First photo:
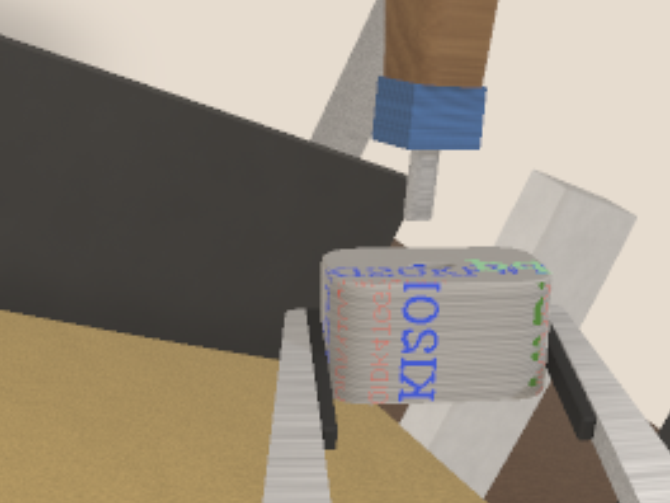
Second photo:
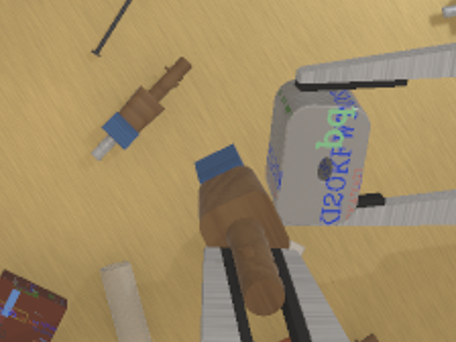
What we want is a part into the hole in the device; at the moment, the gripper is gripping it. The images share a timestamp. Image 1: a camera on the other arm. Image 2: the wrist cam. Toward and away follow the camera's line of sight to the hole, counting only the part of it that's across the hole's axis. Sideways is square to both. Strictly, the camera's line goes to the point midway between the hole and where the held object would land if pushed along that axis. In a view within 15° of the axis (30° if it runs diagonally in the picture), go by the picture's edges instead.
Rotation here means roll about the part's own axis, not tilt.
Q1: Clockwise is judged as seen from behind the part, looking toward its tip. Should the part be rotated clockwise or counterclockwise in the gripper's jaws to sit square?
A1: Clockwise

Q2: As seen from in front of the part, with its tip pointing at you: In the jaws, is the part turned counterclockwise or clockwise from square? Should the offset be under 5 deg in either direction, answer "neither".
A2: Clockwise

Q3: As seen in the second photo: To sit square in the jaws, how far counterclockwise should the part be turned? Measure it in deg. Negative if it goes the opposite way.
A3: -29.5

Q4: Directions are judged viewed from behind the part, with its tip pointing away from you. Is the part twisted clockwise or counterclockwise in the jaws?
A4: Counterclockwise
